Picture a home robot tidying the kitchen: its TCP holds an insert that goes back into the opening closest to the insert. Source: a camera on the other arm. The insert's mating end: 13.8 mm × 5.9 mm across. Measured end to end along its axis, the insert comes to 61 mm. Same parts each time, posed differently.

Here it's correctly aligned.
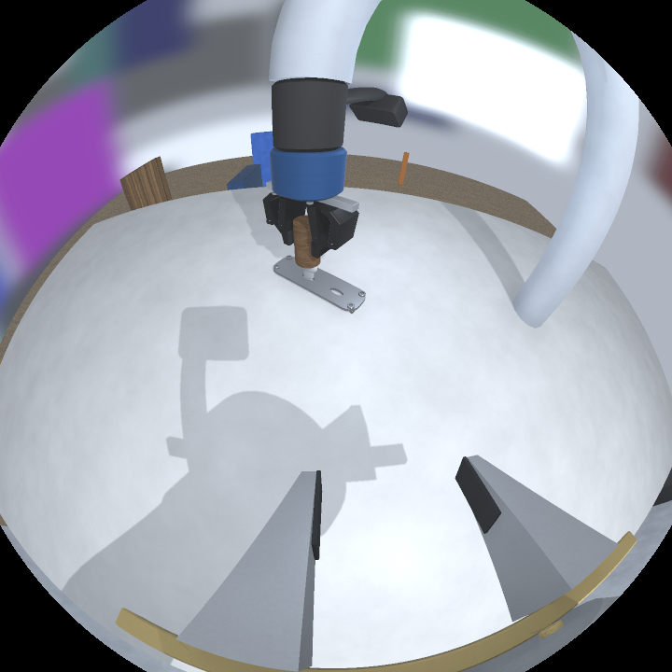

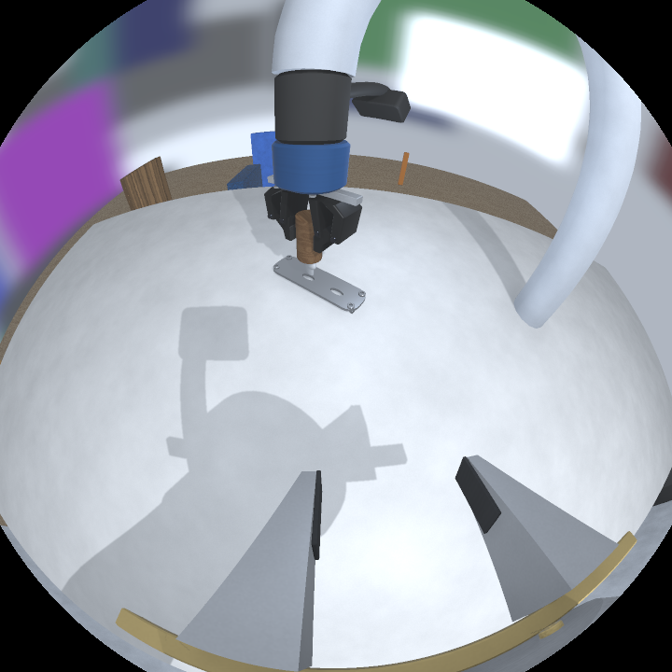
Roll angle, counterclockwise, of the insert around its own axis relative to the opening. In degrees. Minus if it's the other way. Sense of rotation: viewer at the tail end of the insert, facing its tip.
-23
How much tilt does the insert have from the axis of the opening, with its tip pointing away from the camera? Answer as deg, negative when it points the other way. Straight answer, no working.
0
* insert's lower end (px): (309, 271)

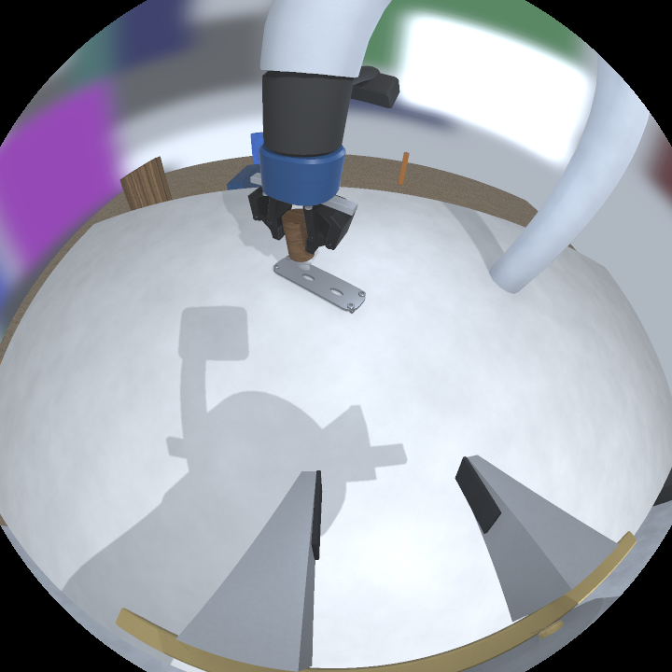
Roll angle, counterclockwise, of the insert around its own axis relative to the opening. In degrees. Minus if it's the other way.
6
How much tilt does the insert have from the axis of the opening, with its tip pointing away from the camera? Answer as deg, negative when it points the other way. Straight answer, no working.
6
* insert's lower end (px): (303, 267)

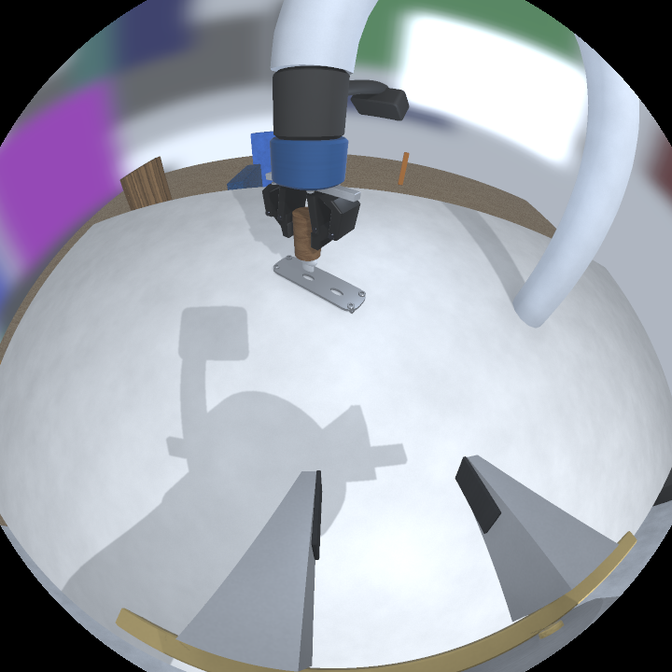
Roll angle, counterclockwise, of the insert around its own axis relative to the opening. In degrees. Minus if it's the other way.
0
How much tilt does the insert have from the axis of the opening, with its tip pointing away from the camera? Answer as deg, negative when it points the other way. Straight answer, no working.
0
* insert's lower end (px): (308, 269)

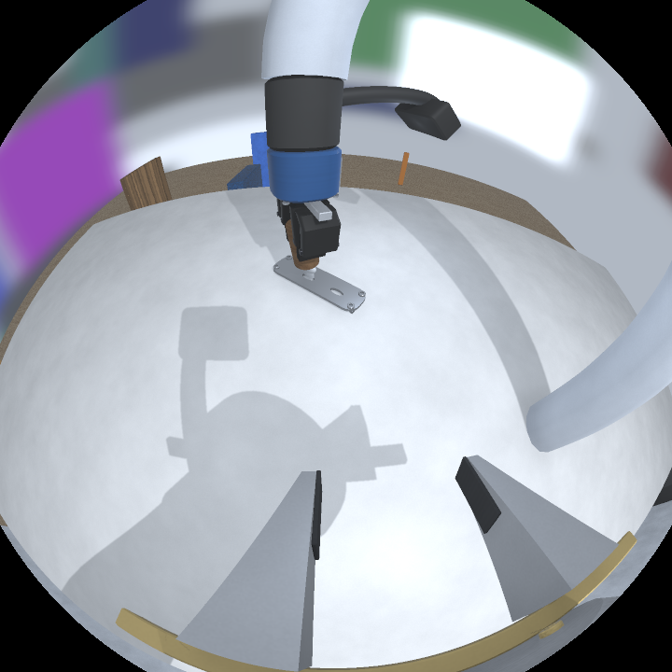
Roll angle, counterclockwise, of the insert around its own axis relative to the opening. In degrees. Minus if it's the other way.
-7
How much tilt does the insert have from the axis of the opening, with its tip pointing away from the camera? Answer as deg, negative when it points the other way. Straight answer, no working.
4
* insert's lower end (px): (309, 275)

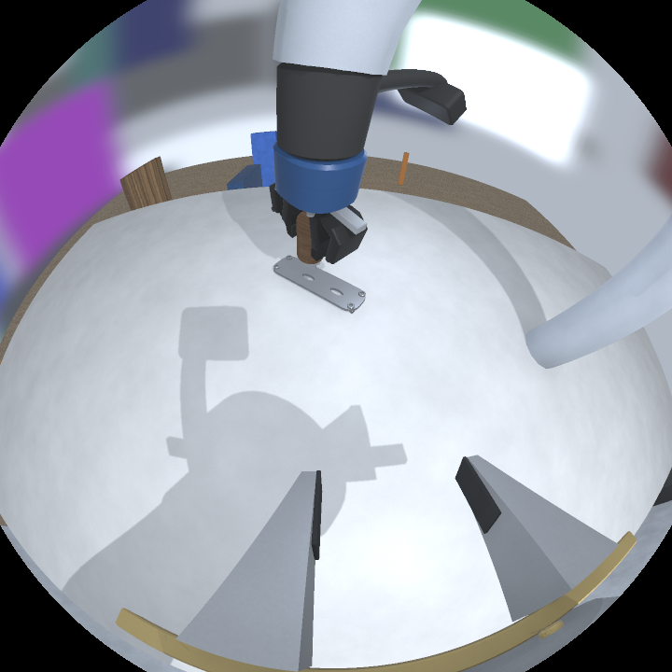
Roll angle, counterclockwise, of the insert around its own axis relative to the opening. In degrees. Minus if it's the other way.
7
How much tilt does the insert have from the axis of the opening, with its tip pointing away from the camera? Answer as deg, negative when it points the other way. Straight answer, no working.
16
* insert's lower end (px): (309, 265)

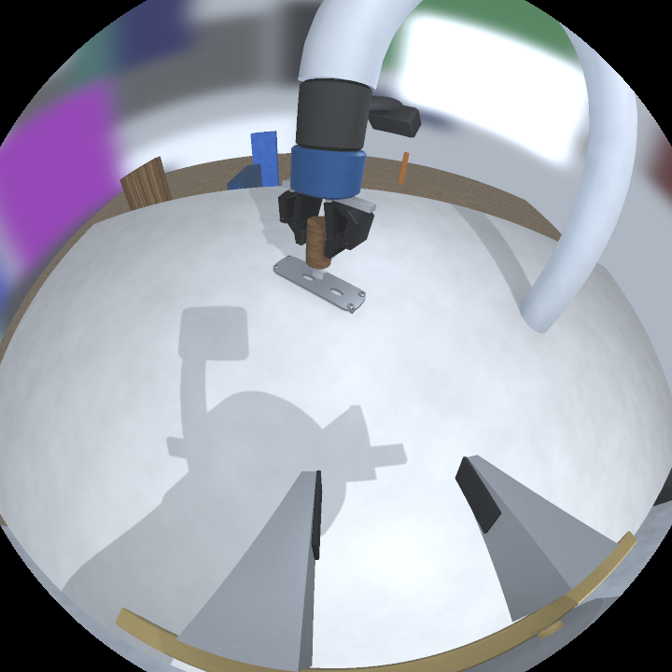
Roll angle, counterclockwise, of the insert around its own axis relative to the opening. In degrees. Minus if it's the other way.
-1
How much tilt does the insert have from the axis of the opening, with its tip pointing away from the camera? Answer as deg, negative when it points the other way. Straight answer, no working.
-1
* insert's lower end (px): (317, 276)

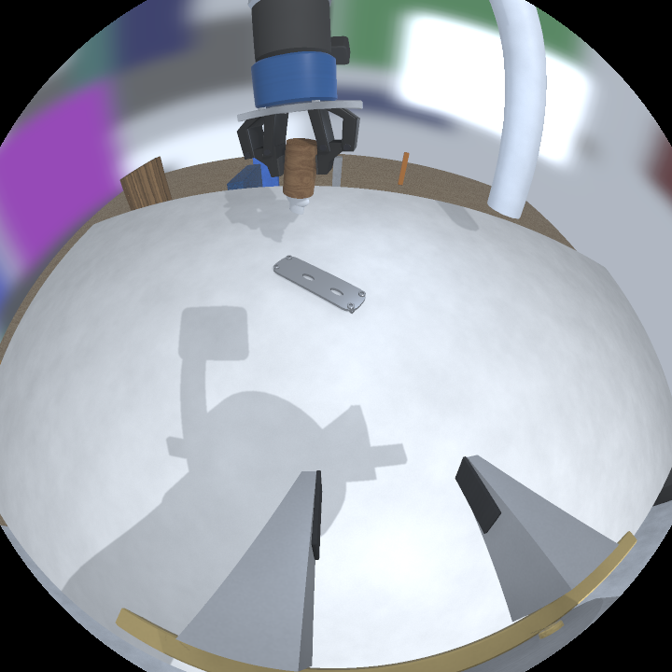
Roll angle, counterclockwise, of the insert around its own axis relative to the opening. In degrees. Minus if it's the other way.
6
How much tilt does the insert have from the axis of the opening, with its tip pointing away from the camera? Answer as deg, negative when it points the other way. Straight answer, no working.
5
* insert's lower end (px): (296, 211)
